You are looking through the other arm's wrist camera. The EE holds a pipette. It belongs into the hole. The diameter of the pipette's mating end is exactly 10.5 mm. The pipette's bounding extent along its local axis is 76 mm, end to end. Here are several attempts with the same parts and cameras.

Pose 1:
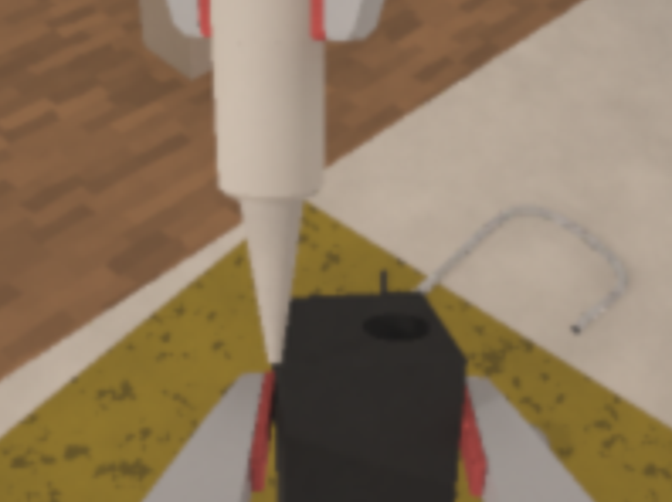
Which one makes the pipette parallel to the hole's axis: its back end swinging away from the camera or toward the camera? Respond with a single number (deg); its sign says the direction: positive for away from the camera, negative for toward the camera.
-2.1
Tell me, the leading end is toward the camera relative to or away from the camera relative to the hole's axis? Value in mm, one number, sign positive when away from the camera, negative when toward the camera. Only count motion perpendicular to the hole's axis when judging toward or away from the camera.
-20

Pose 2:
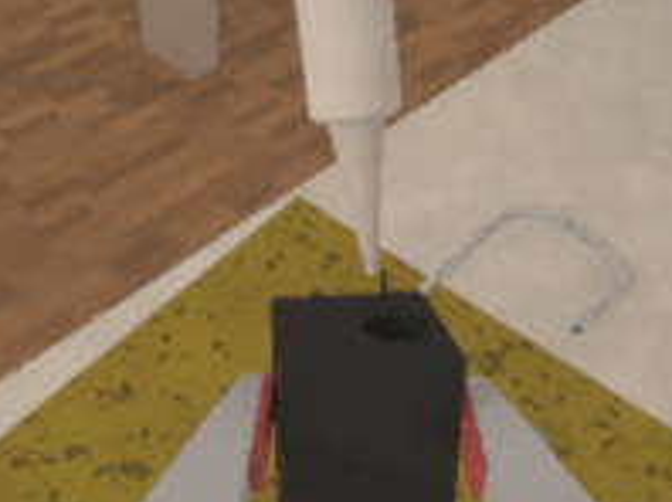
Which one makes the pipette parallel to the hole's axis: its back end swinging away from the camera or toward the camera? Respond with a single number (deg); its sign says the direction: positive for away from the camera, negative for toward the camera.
-2.8
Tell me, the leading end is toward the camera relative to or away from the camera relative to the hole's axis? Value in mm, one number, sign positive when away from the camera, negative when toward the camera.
+2
